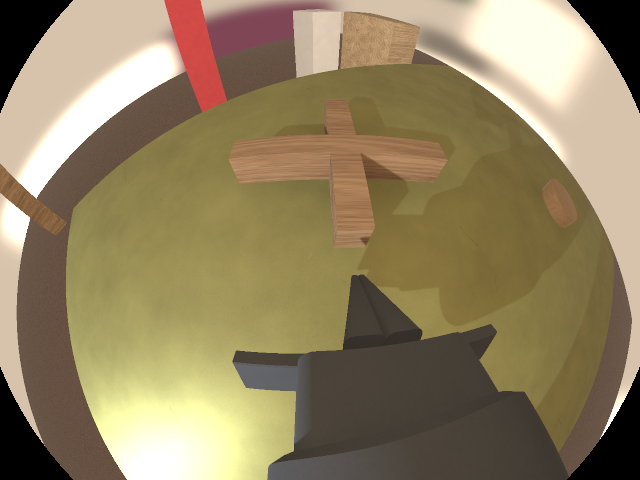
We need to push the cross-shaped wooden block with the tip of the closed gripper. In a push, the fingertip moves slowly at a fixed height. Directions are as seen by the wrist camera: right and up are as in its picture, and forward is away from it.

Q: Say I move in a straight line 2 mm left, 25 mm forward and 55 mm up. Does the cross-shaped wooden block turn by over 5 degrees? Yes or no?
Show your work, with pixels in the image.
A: The push goes from (356, 286) to (347, 196).
In the image, it goes mostly up.
The center of mass is at (342, 157).
The push's line passes through the center of mass.
Pushing up, through the center of mass, slides it with almost no turn.
Answer: No
